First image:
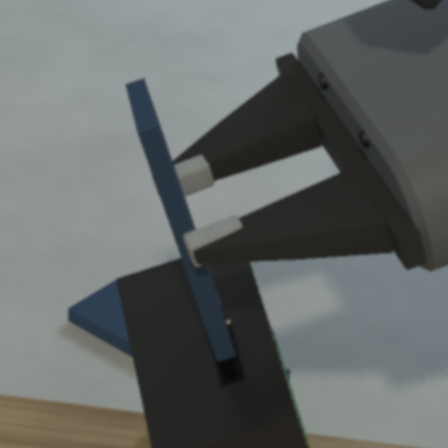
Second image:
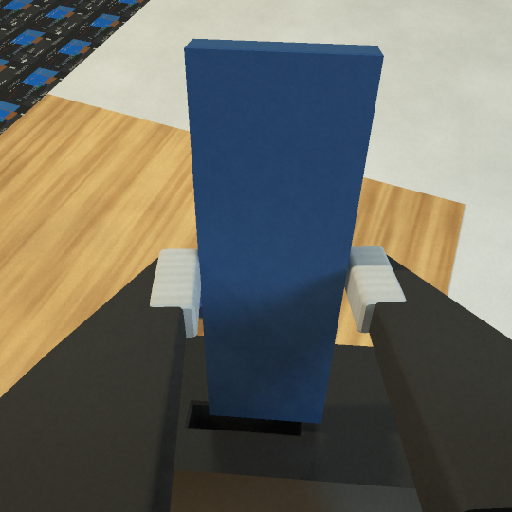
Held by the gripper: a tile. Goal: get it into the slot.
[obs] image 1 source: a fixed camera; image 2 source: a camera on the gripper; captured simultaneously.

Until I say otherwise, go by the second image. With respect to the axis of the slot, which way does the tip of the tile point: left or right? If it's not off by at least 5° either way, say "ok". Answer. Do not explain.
ok
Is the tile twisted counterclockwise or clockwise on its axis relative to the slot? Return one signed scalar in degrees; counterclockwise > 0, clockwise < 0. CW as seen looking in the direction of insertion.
0
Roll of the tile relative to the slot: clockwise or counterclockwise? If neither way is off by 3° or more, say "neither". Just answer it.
neither
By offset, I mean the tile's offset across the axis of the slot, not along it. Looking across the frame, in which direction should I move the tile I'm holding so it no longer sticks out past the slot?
To the left.
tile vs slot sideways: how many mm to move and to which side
4.8 mm, left
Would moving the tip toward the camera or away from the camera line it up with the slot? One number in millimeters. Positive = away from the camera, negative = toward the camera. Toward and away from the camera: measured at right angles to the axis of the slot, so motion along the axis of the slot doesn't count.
0.5
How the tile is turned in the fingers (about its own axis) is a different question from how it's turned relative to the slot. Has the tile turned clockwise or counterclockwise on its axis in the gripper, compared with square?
Clockwise
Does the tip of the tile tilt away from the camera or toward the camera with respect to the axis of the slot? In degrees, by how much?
0°
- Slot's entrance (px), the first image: [225, 352]
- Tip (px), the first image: [219, 332]
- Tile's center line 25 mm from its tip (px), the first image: [196, 264]
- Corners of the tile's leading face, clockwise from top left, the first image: [203, 309], [221, 303], [236, 356], [217, 362]
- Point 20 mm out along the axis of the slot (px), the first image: [206, 299]
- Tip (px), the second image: [265, 409]
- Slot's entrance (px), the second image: [245, 417]
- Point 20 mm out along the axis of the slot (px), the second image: [245, 362]
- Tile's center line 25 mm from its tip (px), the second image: [269, 334]
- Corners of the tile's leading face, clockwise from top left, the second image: [213, 396], [320, 404], [320, 424], [209, 415]
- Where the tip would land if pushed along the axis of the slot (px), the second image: [265, 419]
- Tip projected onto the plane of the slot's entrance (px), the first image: [223, 342]
